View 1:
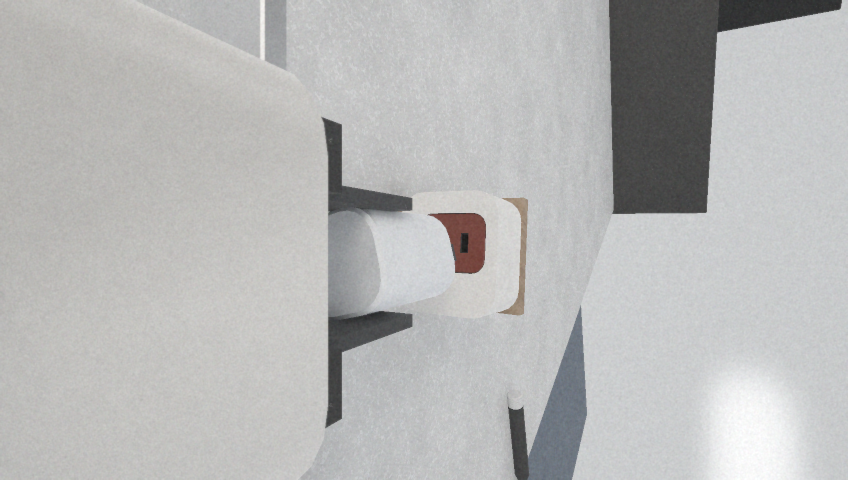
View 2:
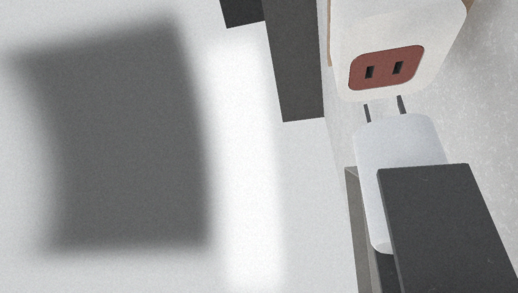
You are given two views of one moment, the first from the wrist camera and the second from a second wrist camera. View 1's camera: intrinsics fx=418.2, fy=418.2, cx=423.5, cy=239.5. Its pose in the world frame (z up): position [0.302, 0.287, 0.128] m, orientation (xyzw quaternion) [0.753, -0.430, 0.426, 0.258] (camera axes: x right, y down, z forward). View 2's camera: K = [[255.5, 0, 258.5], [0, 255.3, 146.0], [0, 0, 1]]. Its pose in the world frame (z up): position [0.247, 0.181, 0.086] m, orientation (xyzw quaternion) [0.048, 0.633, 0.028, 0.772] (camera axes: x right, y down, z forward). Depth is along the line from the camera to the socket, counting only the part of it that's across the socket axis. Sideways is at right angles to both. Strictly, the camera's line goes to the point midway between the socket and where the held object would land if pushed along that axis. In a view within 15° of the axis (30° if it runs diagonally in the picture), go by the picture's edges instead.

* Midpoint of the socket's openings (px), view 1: [450, 242]
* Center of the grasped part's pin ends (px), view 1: [438, 256]
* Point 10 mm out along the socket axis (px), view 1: [439, 241]
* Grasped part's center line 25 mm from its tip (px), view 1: [403, 259]
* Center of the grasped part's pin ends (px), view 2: [382, 103]
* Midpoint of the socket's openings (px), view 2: [383, 70]
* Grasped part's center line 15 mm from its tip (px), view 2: [390, 133]
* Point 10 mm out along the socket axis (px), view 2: [388, 86]
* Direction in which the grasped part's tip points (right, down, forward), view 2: [0.04, -0.86, 0.51]
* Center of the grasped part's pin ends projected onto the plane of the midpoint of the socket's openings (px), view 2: [370, 63]
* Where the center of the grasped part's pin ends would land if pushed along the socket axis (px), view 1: [464, 257]

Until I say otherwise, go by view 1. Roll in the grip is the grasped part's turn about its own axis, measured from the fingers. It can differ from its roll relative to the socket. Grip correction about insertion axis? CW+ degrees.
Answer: +14°

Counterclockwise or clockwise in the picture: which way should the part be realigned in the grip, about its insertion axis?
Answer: clockwise

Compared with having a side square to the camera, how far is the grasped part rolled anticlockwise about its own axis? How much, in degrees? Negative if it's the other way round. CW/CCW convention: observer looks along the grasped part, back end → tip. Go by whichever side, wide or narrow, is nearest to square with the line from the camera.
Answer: +9

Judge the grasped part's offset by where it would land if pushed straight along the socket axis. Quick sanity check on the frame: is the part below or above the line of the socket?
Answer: Below

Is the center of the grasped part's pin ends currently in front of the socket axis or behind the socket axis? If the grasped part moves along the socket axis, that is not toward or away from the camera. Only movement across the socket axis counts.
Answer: In front

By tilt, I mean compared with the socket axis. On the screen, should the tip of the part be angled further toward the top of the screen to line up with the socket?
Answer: No

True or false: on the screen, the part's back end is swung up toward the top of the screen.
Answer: False

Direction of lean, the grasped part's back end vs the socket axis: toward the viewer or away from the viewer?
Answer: Toward

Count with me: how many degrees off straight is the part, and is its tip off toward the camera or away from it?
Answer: 2 degrees, away from the camera.

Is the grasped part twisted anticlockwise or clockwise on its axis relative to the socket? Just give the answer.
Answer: Anticlockwise
